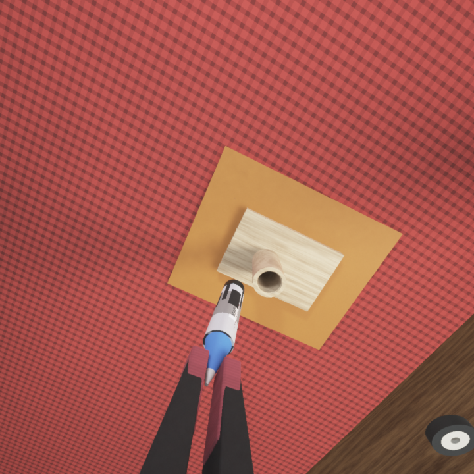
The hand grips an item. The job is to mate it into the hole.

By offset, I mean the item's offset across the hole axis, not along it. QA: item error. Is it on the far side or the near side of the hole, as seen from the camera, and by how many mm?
Far side, 2.9 mm

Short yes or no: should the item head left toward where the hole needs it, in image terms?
No

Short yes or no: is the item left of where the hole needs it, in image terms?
Yes

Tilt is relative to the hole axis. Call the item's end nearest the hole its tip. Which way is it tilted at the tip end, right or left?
right

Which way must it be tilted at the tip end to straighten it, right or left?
left

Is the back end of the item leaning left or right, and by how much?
Left, 4°

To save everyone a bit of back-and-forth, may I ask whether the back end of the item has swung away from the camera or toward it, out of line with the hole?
Toward

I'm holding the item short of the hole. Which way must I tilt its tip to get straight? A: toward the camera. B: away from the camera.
A

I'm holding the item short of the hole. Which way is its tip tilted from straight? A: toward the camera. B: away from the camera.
B
